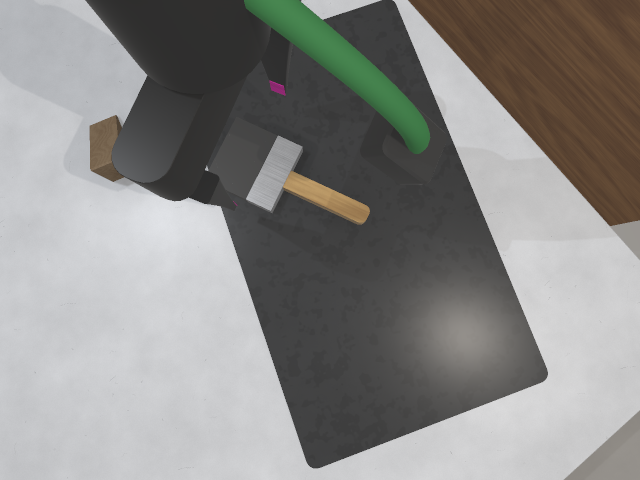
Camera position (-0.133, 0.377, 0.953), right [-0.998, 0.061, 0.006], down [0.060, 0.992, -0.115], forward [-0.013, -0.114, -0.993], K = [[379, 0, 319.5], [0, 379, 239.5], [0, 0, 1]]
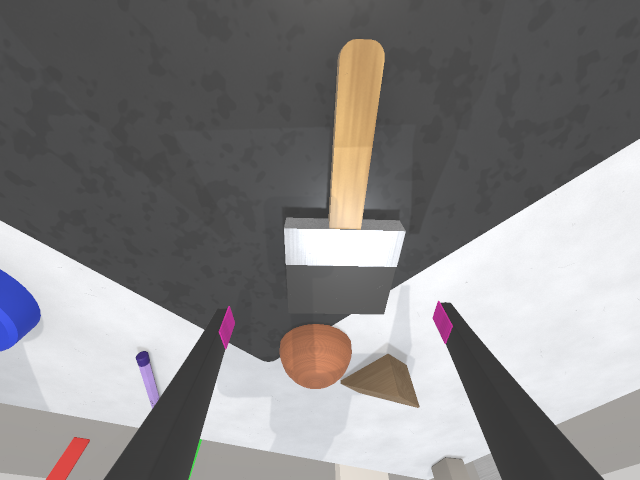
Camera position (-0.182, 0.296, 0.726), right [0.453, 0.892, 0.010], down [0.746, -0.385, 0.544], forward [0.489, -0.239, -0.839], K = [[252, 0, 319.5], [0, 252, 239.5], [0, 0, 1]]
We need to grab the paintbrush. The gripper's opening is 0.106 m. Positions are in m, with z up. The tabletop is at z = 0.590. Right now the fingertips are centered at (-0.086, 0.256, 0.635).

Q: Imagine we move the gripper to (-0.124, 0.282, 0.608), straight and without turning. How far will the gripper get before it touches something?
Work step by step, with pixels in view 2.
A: Path of the gripper's tip: (333, 312) to (343, 209)
Height above the table: 0.045 m to 0.018 m
Nothing is in the way.
Answer: All the way
